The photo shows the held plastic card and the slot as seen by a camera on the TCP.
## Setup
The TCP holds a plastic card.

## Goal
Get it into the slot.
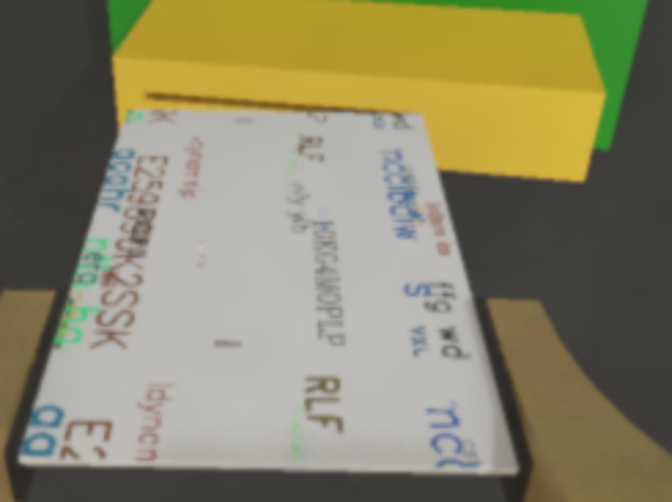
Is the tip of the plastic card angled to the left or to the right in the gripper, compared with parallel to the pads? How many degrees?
0 degrees

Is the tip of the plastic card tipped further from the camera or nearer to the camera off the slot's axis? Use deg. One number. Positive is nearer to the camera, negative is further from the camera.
-3

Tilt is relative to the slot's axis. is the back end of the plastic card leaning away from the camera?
no

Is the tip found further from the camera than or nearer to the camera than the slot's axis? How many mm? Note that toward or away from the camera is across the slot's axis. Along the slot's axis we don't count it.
nearer, 6 mm

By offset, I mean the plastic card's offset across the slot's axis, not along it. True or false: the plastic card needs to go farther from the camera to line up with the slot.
True
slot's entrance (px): x=278, y=107
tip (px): x=274, y=113
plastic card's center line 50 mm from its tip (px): x=271, y=272
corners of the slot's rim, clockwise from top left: x=147, y=93, x=413, y=114, x=413, y=122, x=148, y=101
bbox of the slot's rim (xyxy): [147, 93, 413, 122]
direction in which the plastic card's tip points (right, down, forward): [0.02, -0.57, 0.82]
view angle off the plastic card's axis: 26 degrees
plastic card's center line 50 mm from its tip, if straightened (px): x=222, y=273
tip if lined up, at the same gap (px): x=267, y=142
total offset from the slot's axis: 6 mm
